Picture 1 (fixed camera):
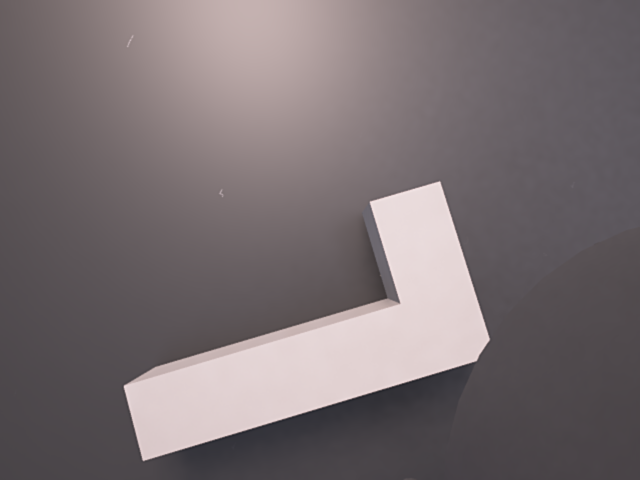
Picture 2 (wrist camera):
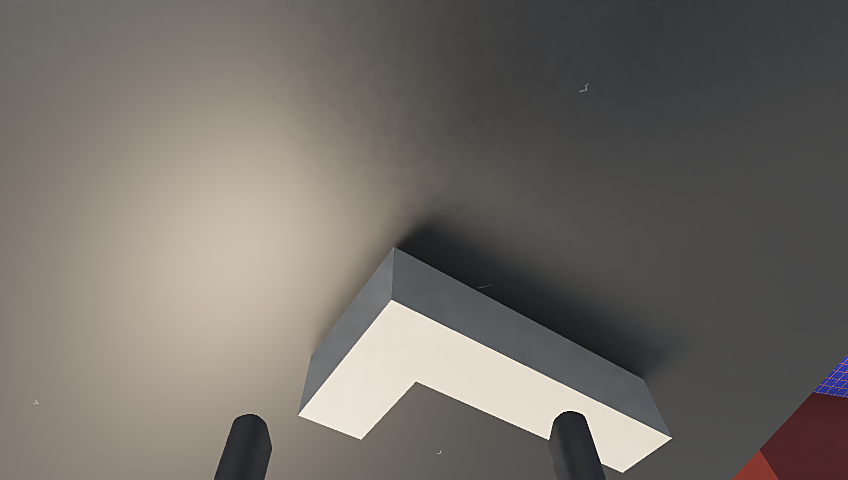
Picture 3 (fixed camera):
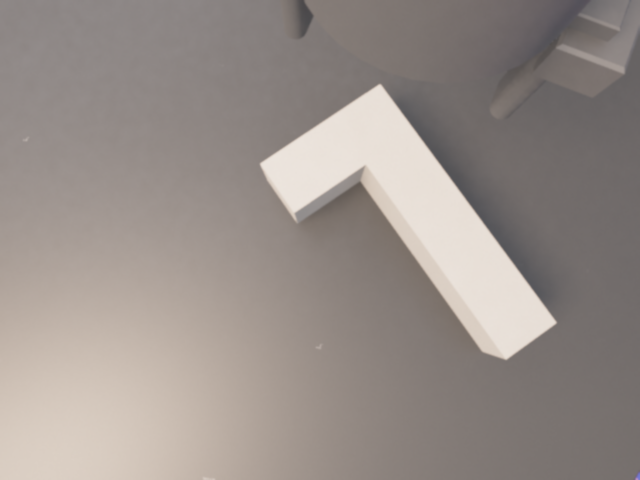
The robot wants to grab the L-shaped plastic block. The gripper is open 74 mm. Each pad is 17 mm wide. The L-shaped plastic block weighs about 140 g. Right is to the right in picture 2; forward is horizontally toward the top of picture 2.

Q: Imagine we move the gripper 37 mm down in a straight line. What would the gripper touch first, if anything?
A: Nothing
